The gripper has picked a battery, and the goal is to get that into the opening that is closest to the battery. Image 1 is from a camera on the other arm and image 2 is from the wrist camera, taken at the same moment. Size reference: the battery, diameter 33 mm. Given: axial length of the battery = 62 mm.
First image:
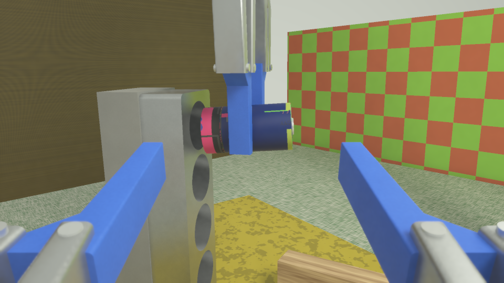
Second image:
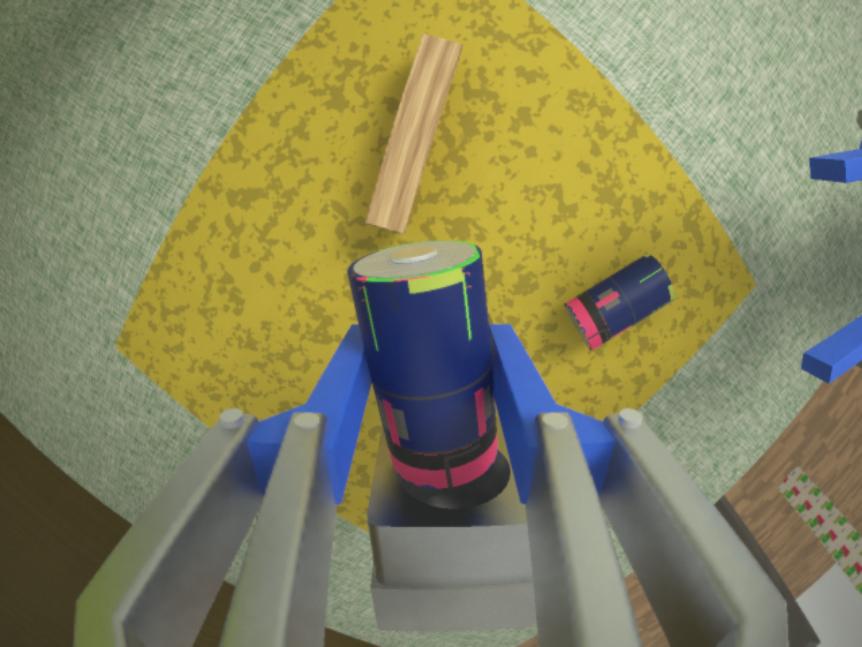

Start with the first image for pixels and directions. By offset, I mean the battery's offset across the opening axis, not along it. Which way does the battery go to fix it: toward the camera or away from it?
Toward the camera, 3 mm.

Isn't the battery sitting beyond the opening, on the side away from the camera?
Yes

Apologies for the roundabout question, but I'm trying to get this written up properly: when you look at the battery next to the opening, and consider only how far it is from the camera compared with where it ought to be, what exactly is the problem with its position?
It's too far from the camera

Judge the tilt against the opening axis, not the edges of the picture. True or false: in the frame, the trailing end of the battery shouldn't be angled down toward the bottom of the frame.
False

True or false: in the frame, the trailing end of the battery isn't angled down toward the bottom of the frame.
True

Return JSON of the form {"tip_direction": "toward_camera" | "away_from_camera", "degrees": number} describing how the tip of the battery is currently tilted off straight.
{"tip_direction": "toward_camera", "degrees": 7}

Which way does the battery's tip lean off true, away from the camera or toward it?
Toward

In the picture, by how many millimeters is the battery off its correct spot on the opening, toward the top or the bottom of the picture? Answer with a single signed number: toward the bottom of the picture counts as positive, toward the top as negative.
+4 mm

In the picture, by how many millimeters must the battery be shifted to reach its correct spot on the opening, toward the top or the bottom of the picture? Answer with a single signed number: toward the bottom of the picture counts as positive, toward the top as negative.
-4 mm

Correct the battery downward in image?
No
